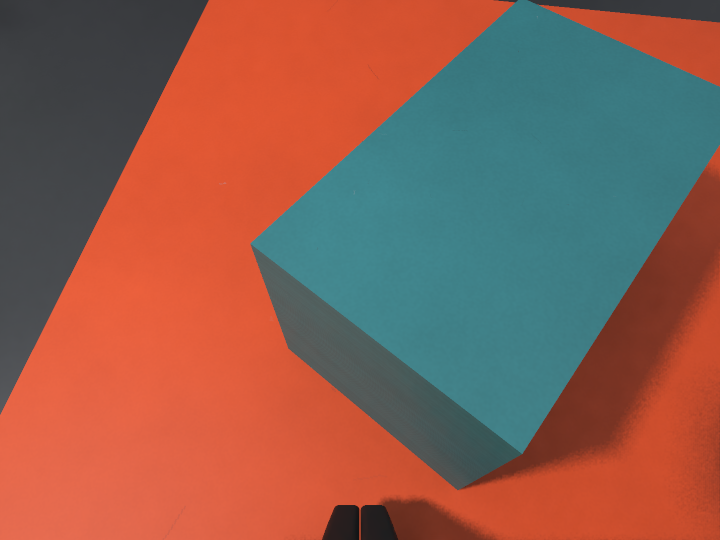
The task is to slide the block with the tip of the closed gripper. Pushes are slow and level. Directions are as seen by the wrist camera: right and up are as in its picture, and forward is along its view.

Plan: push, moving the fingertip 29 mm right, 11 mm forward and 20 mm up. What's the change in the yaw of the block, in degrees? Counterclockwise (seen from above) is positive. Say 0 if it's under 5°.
10

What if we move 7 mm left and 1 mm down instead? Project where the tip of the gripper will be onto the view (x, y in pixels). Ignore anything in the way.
[330, 536]
